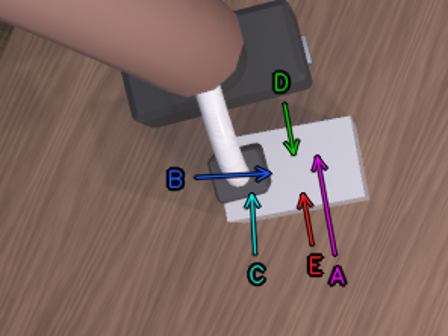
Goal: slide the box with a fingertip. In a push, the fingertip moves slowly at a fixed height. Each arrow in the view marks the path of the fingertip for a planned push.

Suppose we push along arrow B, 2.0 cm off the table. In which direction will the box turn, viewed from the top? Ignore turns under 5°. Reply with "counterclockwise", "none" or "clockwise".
none
